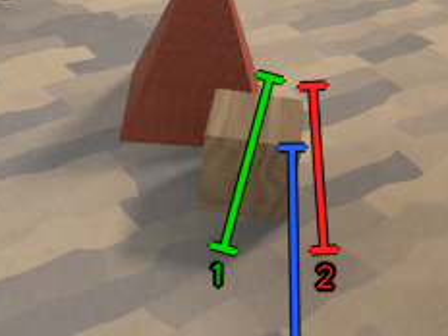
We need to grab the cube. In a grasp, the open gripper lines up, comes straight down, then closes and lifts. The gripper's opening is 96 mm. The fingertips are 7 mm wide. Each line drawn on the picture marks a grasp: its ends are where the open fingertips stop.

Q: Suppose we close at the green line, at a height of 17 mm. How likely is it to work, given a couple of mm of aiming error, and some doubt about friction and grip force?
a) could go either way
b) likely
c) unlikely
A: b
